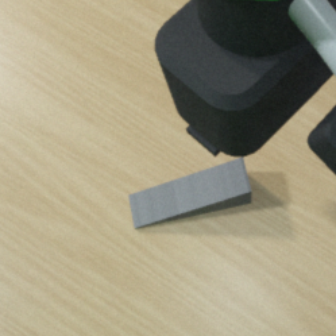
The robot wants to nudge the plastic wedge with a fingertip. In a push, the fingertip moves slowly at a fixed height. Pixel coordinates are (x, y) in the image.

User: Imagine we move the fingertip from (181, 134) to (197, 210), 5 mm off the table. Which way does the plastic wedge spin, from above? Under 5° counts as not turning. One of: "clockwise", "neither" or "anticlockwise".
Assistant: anticlockwise
